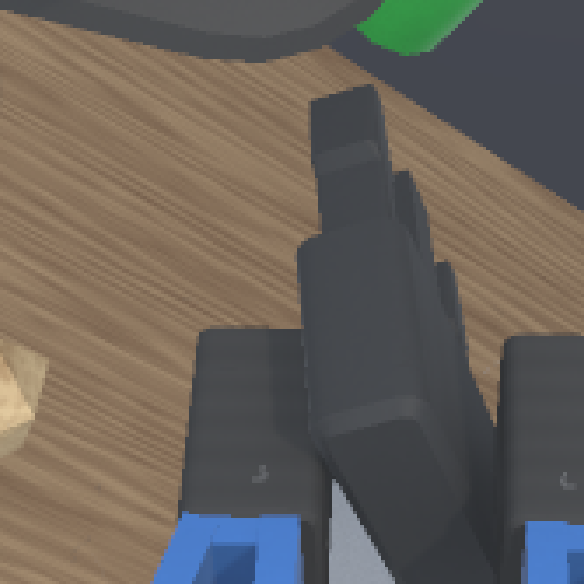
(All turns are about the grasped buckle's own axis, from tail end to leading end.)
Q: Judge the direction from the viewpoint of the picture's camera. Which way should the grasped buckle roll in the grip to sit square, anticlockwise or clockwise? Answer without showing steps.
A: clockwise

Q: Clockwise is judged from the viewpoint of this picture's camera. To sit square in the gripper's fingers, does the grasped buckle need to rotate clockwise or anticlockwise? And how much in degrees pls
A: 17.5° clockwise

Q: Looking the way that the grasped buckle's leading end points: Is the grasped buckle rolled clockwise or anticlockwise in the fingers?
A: anticlockwise

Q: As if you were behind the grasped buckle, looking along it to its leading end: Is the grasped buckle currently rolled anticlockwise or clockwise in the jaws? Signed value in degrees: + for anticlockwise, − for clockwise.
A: +17.5
